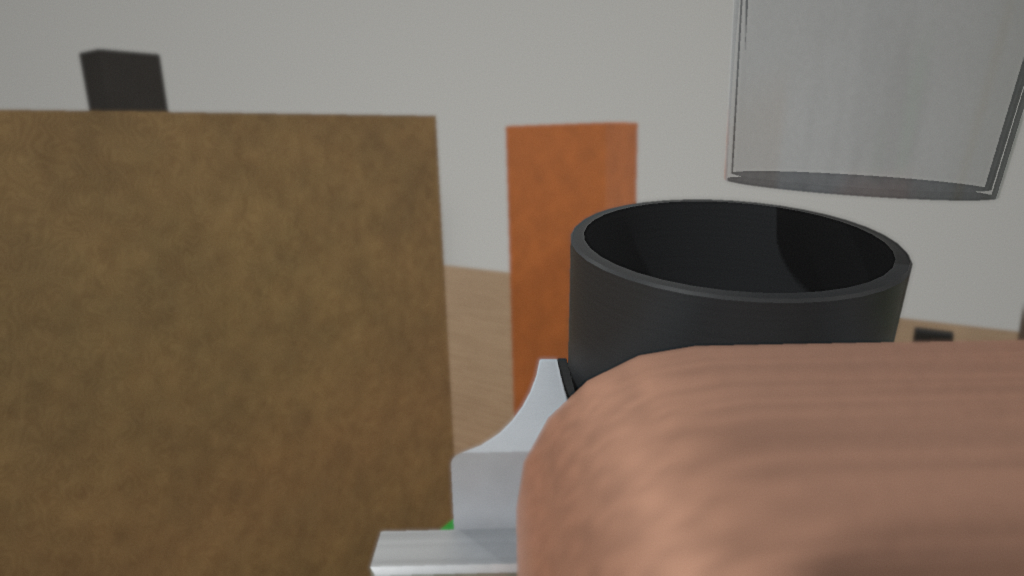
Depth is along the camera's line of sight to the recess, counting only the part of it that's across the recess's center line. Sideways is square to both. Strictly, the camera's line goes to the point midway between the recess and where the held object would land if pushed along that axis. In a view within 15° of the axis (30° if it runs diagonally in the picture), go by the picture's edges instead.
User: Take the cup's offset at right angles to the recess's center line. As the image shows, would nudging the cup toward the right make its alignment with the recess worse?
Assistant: Yes
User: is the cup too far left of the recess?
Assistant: no
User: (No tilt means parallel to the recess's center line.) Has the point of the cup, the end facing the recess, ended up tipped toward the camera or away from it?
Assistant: Toward the camera
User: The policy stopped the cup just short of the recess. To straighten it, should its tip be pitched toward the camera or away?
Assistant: Its tip should be pitched away from the camera.
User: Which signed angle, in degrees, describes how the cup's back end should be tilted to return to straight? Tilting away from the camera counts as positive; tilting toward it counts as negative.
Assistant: -8°
